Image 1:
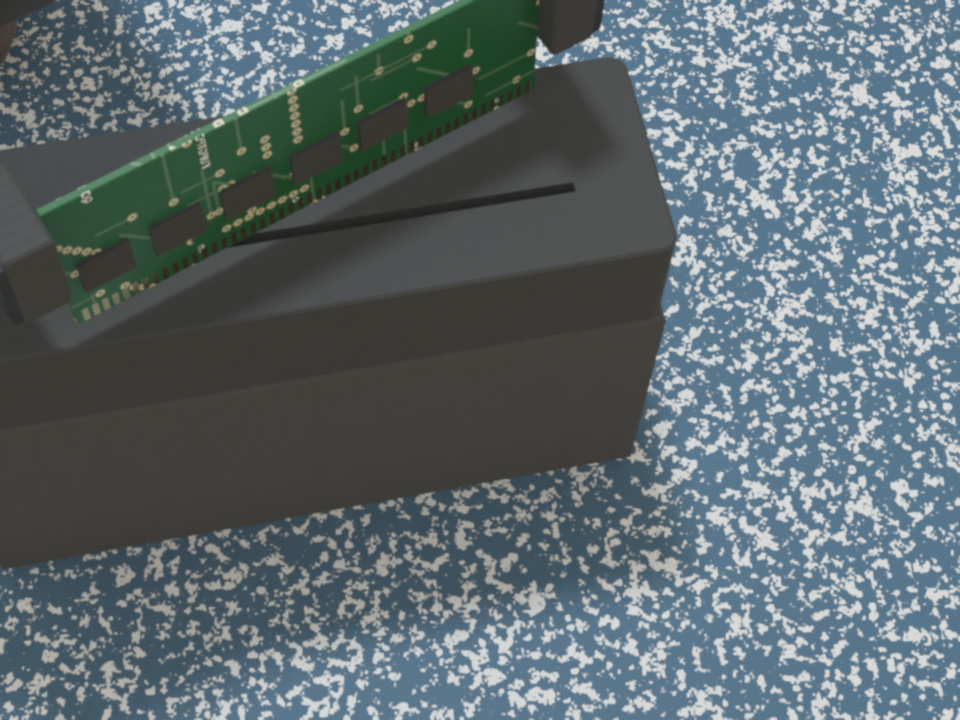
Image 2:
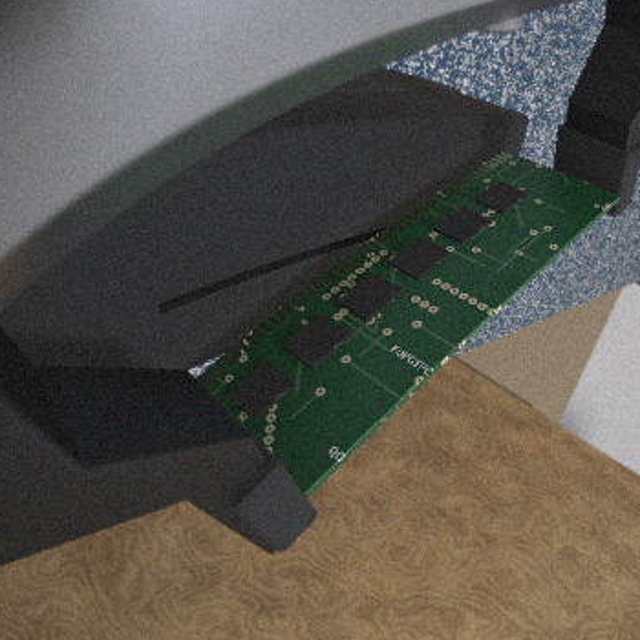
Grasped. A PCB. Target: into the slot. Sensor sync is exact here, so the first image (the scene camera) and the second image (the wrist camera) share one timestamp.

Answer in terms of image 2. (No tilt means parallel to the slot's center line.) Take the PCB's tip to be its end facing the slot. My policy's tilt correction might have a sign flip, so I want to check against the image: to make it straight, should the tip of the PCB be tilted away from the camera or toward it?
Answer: The tip should be tilted toward the camera.
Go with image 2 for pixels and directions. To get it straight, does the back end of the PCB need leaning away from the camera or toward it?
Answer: Away from the camera
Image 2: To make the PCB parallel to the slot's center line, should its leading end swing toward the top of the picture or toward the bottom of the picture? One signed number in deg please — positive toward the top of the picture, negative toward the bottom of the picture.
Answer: 1
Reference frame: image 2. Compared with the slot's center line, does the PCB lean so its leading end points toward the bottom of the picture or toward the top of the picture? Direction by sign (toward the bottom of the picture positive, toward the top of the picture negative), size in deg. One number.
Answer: 1
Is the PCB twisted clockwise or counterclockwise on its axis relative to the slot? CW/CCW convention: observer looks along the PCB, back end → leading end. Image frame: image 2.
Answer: Counterclockwise
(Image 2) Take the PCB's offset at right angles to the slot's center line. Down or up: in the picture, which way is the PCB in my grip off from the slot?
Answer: up
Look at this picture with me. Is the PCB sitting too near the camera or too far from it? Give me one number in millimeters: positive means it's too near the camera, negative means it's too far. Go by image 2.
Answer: +2 mm
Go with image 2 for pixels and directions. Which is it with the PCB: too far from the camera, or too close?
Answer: Too close to the camera, 2 mm.
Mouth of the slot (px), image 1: (321, 227)
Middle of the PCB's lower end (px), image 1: (312, 200)
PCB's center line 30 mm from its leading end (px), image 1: (300, 103)
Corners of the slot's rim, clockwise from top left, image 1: (69, 263), (563, 183), (565, 193), (70, 273)
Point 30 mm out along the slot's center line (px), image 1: (314, 139)
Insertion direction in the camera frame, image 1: [-0.04, 0.45, 0.89]
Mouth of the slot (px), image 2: (354, 240)
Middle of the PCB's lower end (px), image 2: (370, 241)
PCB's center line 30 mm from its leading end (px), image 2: (474, 297)
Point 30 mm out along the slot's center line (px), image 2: (452, 296)
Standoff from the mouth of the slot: 6 mm
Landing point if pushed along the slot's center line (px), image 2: (352, 231)
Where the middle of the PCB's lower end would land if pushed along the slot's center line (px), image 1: (313, 217)
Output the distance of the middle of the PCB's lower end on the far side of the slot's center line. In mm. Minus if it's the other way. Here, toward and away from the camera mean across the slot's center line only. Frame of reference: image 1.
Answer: 2
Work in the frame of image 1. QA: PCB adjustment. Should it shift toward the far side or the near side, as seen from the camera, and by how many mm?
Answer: Near side, 2 mm
